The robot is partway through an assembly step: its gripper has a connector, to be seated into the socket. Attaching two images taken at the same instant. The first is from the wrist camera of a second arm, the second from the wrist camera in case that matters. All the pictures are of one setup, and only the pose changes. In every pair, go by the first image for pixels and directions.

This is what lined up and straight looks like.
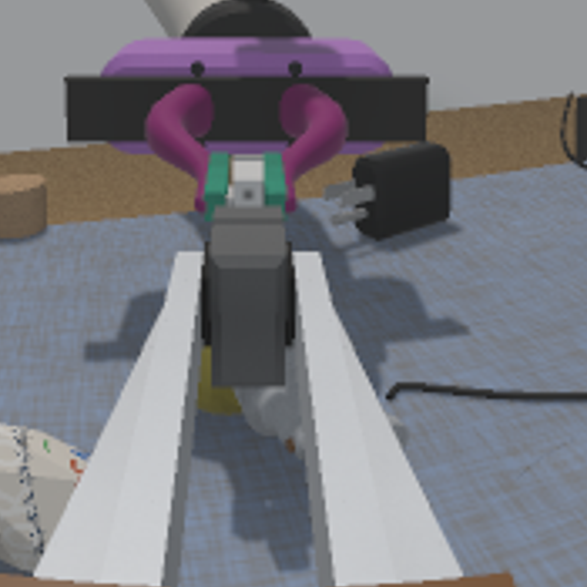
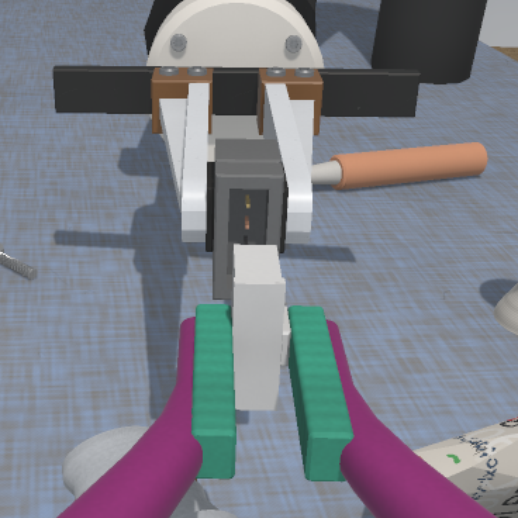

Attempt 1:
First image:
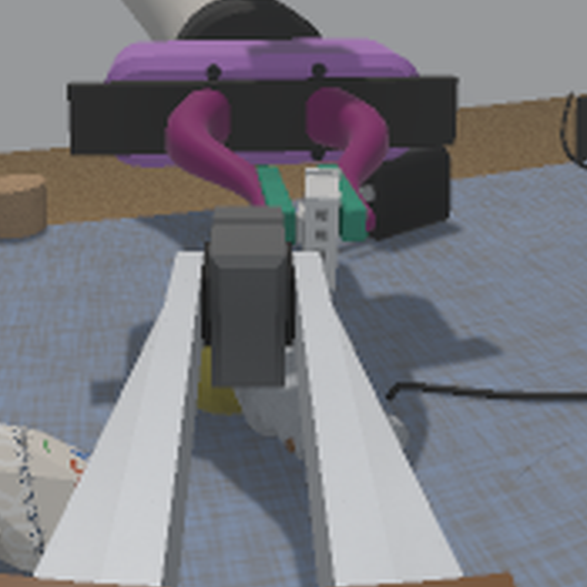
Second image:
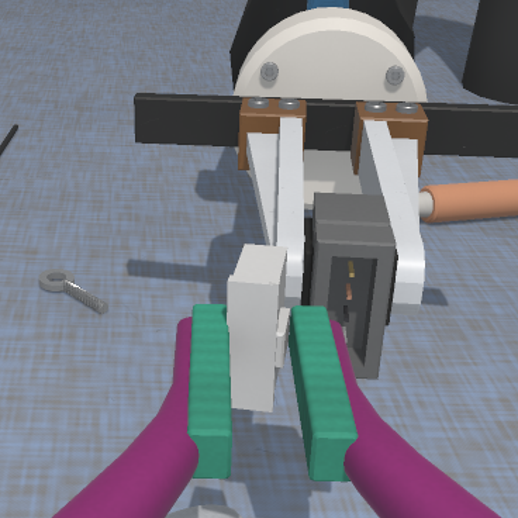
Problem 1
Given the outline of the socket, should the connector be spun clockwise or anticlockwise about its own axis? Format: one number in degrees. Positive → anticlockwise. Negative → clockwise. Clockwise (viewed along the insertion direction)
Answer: -1
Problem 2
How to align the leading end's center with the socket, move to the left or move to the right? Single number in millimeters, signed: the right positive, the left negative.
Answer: -14.3
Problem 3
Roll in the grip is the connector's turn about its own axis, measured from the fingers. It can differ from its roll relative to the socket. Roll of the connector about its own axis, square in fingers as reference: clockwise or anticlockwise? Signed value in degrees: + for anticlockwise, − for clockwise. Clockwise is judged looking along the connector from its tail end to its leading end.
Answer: 1
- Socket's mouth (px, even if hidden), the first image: (248, 268)

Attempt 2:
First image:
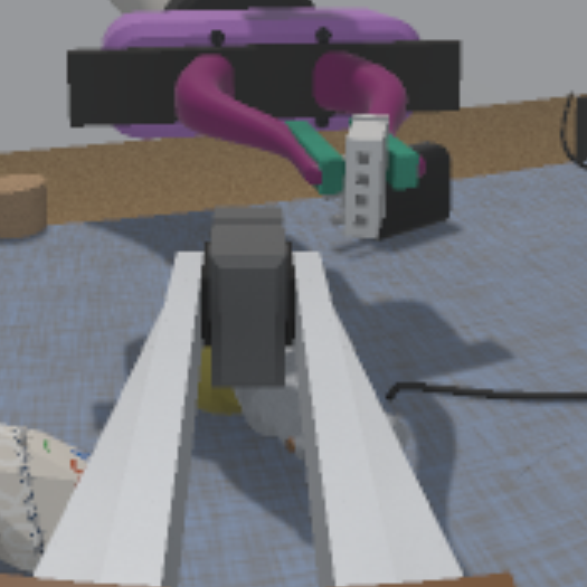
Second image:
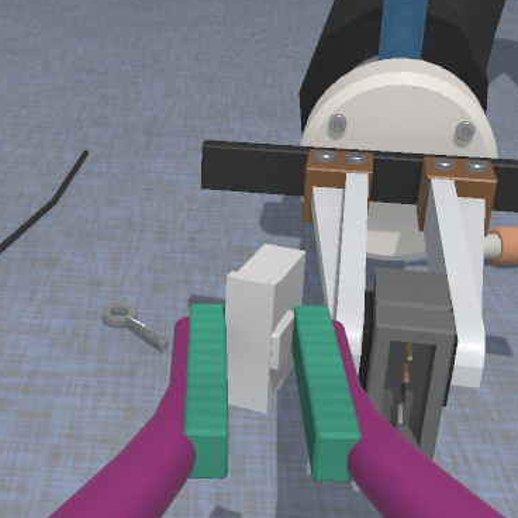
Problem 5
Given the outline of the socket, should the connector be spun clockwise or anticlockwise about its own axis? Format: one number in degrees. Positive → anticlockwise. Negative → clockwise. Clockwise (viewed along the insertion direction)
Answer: 0
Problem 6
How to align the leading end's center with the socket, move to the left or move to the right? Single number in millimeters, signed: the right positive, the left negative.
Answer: -23.8
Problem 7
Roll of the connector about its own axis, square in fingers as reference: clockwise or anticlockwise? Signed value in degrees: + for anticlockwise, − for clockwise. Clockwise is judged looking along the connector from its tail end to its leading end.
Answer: 0
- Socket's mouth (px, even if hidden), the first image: (248, 268)
